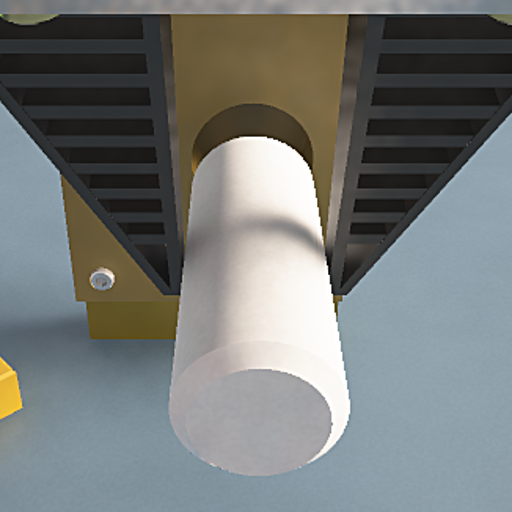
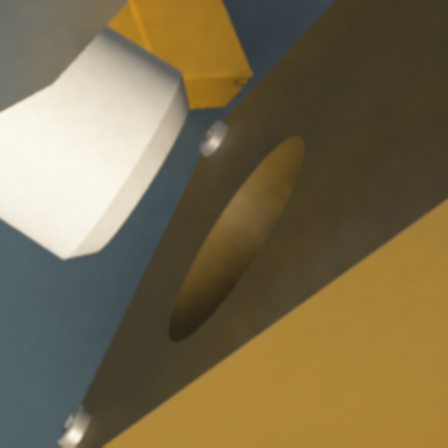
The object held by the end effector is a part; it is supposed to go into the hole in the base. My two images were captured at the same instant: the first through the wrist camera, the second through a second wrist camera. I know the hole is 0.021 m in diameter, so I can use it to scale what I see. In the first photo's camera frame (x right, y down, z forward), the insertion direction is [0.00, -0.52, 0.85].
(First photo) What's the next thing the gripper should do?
It's lined up and straight, so push it straight in.
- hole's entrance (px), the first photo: x=252, y=160
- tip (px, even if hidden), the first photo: x=252, y=186
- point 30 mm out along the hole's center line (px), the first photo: x=255, y=254
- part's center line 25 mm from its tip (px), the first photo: x=255, y=272
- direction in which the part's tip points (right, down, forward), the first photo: [0.00, -0.53, 0.85]
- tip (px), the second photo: x=140, y=177
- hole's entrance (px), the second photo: x=234, y=237
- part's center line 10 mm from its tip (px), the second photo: x=44, y=115
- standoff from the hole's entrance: 9.5 mm
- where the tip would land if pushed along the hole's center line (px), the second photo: x=234, y=236
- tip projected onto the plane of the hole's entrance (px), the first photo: x=251, y=160
